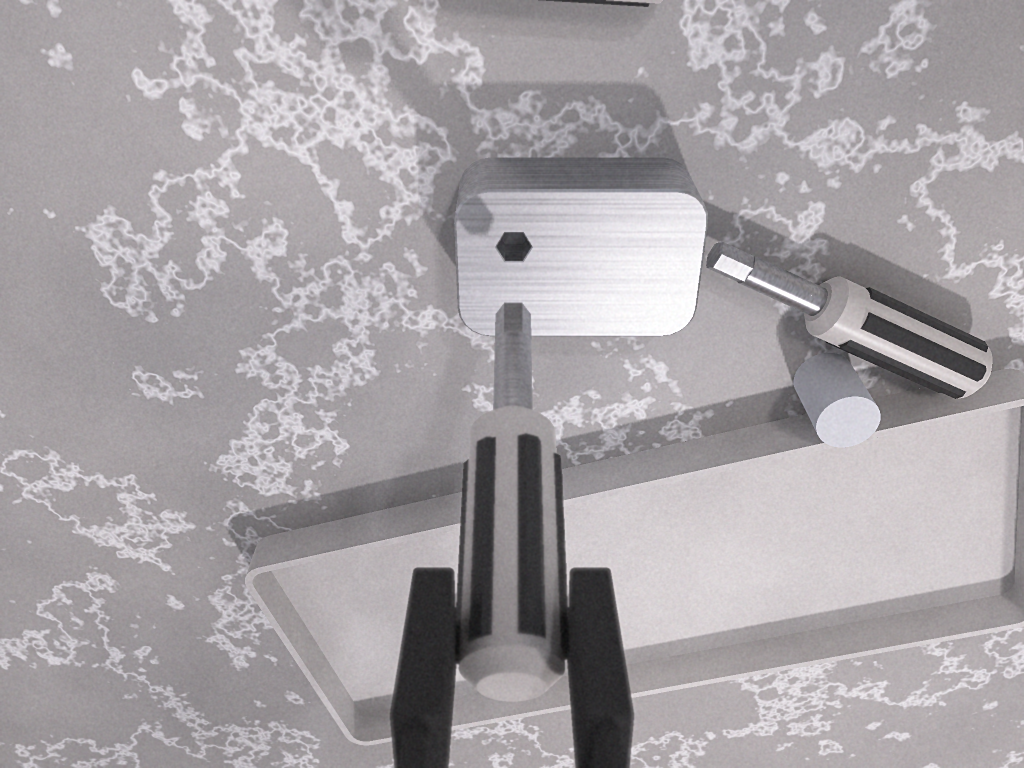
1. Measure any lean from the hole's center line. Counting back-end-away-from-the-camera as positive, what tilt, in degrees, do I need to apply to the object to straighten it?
-13.9 degrees
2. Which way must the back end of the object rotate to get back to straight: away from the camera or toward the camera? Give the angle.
Toward the camera, 13.9°
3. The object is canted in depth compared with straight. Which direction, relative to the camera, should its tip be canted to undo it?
Away from the camera
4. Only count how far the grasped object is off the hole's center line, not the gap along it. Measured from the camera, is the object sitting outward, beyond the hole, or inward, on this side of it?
Outward
